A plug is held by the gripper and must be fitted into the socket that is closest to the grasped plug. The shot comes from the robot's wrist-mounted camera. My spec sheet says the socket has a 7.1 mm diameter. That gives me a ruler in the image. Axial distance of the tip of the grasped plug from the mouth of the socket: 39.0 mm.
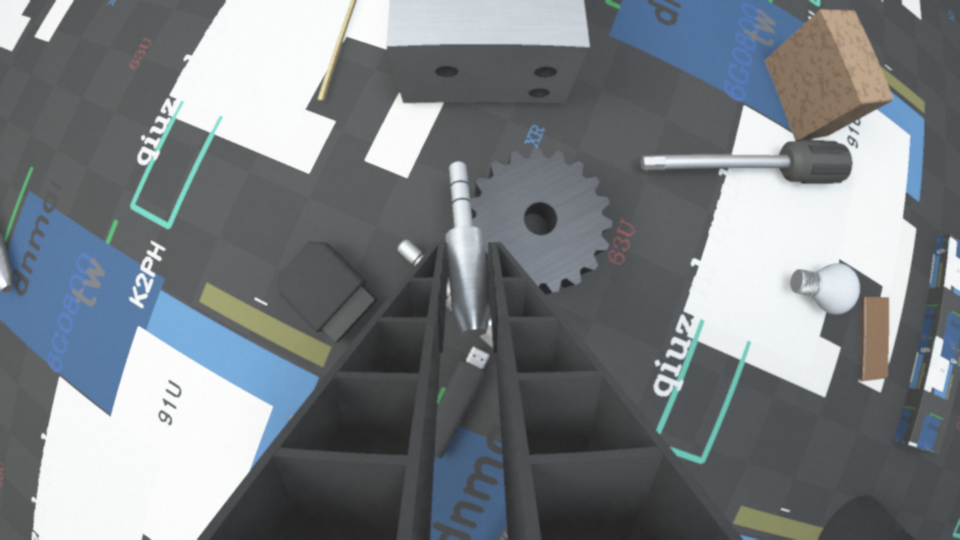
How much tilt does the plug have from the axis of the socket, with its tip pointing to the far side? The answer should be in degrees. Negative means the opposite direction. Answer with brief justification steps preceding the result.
If it were straight, the plug would be seen about 73° from end-on
It's seen about 54° from end-on
Its back end leans 73 - 54 = 19° to the near side, so its tip points to the far side
=> 19
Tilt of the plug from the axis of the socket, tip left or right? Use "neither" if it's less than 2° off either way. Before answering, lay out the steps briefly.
Tip at (457, 165)
50 mm back along its center line: (469, 288)
If it were straight, that would be at (458, 298)
The difference has a component of 10.1 px right
At about 2.89 px/mm, that's 10.1 / 2.89 = 3.5 mm
Its back end leans asin(3.5 / 50) = 4° that way, so its tip points left
=> Left
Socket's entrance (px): (446, 71)
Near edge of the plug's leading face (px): (457, 161)
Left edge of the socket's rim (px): (437, 71)
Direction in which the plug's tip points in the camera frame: [-0.09, -0.90, 0.42]
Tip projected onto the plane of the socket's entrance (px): (457, 73)
